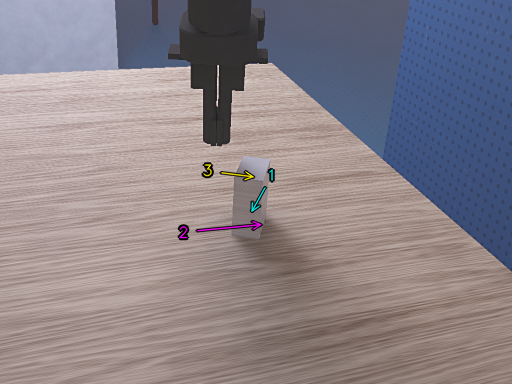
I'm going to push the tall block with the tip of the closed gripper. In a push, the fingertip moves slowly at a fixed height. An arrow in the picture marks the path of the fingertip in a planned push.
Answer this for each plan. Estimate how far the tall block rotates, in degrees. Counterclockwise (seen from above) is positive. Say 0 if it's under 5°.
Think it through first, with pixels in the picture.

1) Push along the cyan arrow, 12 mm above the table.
Center of mass: (251, 197)
Path: (265, 187) to (252, 211)
The line of the push goes through the center of mass.
That leaves almost no lever to turn it.
Answer: 0
